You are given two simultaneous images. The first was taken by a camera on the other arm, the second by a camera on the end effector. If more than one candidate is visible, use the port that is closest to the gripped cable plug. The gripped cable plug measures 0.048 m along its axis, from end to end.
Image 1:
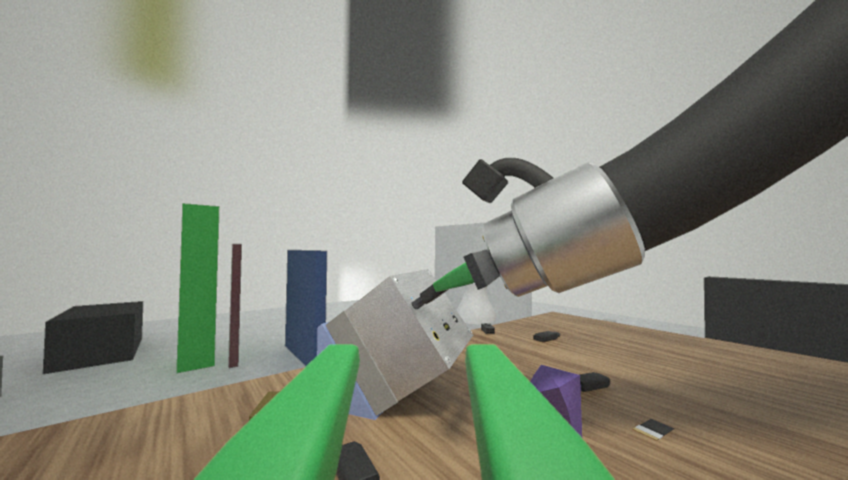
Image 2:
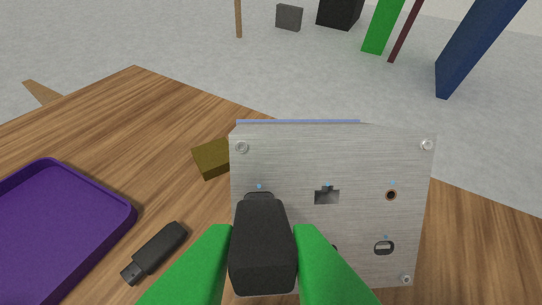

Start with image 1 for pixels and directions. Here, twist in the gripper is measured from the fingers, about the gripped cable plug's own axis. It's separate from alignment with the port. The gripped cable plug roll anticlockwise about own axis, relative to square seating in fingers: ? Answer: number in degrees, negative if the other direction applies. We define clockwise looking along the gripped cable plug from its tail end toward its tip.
0
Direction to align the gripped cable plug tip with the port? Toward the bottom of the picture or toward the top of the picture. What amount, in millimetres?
Up, 0.1 mm
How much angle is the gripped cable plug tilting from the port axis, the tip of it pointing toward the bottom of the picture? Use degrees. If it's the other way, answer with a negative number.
0
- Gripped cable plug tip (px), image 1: [416, 304]
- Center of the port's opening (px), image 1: [415, 304]
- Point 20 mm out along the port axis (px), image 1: [434, 291]
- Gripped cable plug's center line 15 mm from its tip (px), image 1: [429, 295]
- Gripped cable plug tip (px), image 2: [259, 199]
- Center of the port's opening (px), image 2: [259, 199]
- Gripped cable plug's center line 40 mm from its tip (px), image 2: [263, 258]
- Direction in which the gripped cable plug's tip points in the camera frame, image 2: [-0.08, -0.20, 0.98]
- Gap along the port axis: 0.2 mm
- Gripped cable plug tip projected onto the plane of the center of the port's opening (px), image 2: [259, 199]
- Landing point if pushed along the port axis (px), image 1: [416, 305]
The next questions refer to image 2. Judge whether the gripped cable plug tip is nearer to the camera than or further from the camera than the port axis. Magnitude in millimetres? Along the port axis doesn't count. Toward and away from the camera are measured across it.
Further, 0.1 mm
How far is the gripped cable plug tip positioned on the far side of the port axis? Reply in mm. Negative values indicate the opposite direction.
0.1
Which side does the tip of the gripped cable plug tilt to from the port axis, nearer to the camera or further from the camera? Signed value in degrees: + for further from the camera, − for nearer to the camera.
0
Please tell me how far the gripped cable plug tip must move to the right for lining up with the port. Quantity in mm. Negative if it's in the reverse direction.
-0.1
